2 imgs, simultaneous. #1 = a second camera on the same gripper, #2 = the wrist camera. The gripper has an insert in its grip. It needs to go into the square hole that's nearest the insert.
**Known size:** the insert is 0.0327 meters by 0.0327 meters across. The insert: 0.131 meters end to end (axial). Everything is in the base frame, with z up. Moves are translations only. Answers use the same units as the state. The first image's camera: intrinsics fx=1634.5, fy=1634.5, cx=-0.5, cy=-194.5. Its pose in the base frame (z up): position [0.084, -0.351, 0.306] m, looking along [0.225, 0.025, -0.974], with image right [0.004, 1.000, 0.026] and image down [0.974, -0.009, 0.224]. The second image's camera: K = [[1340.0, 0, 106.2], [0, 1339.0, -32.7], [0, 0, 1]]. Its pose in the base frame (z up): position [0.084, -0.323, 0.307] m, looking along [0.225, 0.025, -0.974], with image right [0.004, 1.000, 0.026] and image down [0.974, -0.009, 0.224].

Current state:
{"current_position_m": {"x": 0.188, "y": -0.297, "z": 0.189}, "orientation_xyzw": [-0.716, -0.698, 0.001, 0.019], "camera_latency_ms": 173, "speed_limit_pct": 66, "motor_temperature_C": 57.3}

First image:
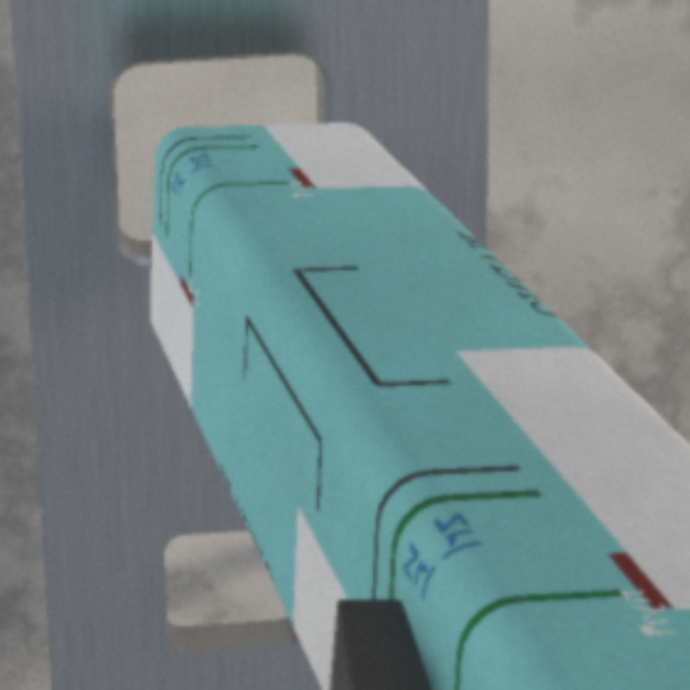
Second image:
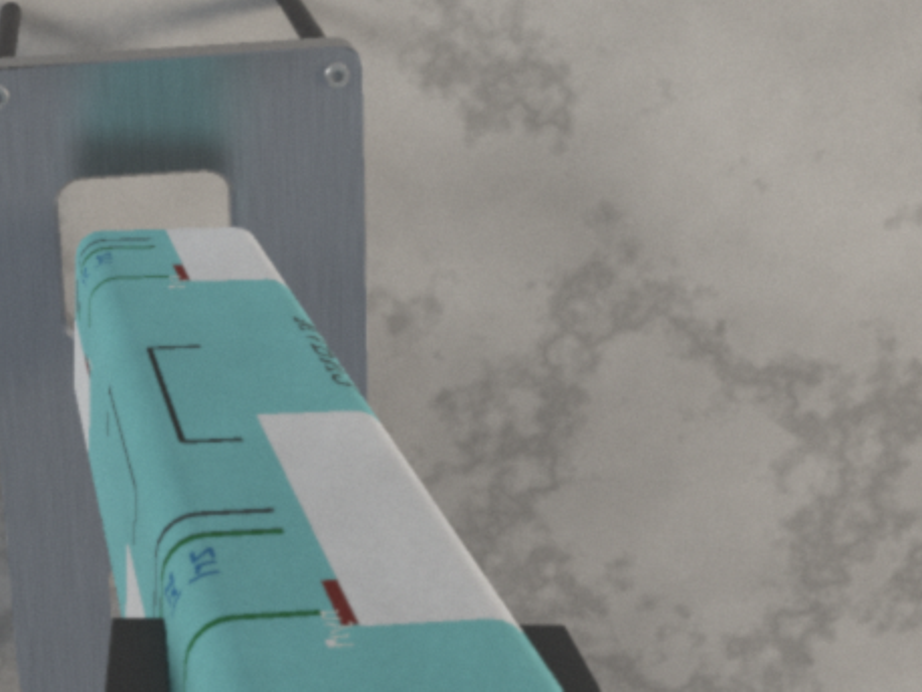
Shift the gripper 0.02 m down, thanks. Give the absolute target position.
{"x": 0.188, "y": -0.297, "z": 0.169}

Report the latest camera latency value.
173 ms

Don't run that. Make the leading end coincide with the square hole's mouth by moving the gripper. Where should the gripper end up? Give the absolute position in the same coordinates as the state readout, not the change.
{"x": 0.188, "y": -0.299, "z": 0.164}
